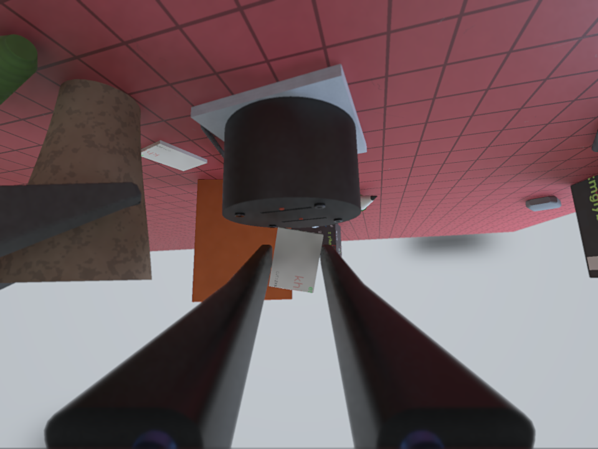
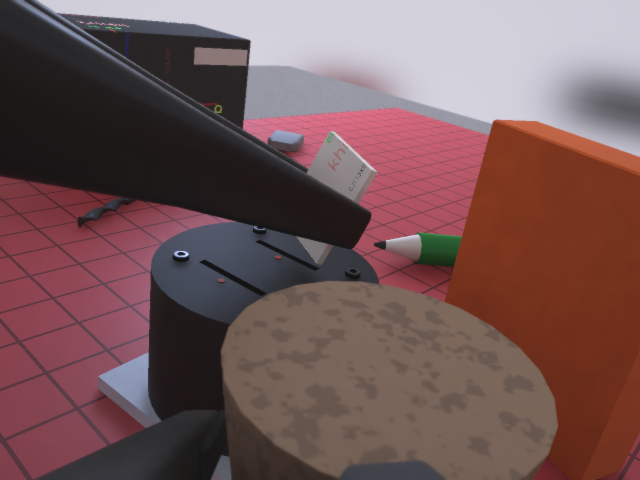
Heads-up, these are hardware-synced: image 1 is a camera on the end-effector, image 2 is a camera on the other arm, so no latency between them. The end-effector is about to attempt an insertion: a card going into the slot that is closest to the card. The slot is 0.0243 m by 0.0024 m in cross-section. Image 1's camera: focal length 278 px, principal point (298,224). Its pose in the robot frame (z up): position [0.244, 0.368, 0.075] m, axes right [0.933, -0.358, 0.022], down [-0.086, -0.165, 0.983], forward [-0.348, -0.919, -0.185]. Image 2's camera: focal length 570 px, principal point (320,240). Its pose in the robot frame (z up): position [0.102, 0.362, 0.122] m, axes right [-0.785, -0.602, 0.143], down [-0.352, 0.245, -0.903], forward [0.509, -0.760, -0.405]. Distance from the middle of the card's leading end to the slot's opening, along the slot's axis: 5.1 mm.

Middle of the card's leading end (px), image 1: (300,230)
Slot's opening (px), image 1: (303,219)
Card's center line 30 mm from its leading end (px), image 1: (291,285)
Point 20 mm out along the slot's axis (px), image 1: (304,258)
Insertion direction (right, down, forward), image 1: [-0.02, -0.98, 0.18]
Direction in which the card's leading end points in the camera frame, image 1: [0.16, -0.98, -0.11]
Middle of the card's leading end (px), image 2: (300,240)
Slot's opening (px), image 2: (286,254)
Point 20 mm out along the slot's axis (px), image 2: (294,193)
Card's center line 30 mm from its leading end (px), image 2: (349,156)
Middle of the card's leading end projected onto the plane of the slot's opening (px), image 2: (298,255)
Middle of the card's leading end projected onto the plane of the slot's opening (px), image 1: (300,221)

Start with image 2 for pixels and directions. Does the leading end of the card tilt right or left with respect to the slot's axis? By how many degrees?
Left, 20.0°

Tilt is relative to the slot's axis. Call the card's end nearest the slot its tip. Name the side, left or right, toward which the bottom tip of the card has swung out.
left

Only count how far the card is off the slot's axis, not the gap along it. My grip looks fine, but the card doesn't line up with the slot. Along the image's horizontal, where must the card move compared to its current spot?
To the left of it.

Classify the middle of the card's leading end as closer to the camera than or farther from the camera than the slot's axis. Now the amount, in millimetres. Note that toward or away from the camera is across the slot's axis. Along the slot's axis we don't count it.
Farther, 0.6 mm

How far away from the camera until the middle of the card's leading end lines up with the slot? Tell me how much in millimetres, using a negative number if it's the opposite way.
-0.6

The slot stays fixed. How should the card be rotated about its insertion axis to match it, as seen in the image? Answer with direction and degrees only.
counterclockwise 21.0 degrees

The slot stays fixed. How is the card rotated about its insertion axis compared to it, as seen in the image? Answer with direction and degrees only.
clockwise 21.0 degrees

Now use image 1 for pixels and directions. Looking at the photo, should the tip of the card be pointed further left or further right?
It should be pointed further left.

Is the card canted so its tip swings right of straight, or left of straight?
Right
